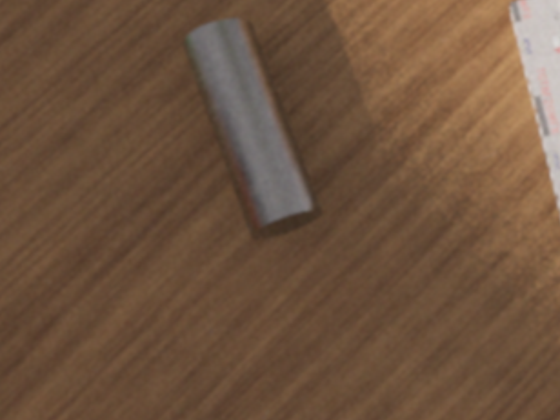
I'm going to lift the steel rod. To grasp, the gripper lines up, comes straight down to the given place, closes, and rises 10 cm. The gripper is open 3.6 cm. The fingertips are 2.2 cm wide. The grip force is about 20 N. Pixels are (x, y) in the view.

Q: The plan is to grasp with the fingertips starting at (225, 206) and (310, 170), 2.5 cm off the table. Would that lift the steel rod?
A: No.
